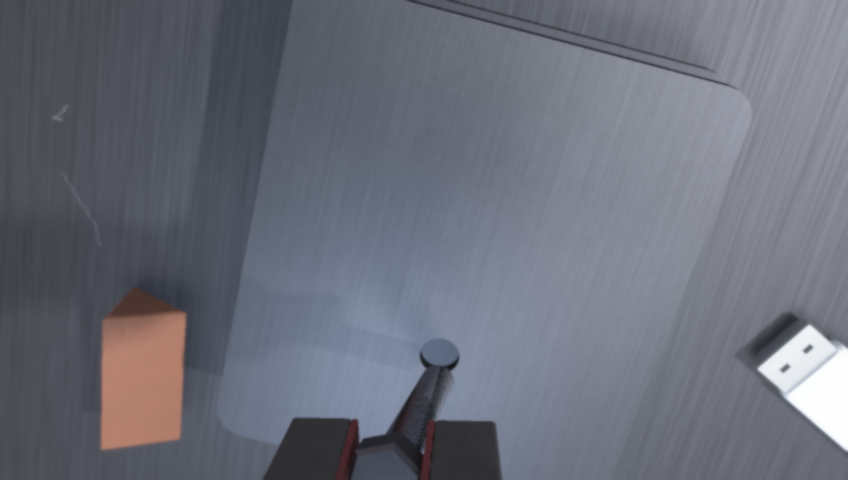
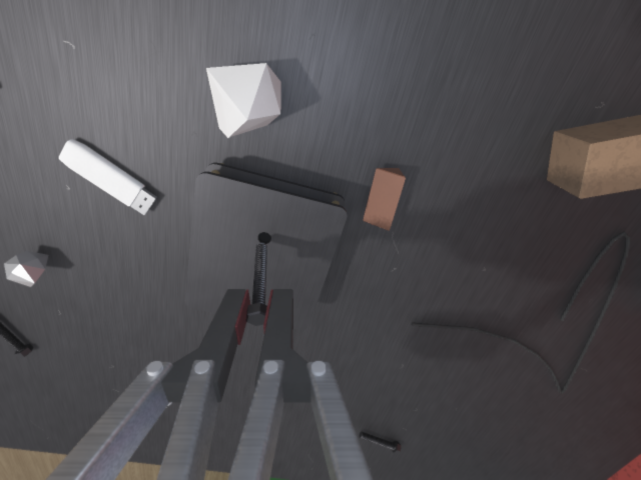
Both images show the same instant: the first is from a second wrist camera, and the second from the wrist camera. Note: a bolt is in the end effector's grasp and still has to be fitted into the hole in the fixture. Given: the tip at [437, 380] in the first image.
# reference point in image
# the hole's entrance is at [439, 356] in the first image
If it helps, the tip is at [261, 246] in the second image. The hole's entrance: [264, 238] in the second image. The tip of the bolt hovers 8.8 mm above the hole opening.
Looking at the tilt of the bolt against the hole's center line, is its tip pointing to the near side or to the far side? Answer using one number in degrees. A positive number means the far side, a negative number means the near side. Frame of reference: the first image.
12
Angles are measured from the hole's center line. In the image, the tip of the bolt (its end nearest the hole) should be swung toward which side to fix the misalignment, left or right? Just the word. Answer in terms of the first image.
left
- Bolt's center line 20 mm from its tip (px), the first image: [417, 417]
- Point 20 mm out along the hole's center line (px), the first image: [432, 413]
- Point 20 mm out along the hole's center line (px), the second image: [258, 258]
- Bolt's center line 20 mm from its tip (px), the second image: [260, 275]
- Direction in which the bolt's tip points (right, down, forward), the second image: [-0.10, -0.67, 0.73]
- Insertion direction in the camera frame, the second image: [0.00, -0.50, 0.87]
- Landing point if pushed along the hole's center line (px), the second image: [264, 238]
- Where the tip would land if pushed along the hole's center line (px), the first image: [440, 356]
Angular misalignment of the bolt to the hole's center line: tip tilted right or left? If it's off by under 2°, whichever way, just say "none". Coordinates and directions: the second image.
Left
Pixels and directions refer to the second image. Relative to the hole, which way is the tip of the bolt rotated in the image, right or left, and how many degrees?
Left, 9 degrees
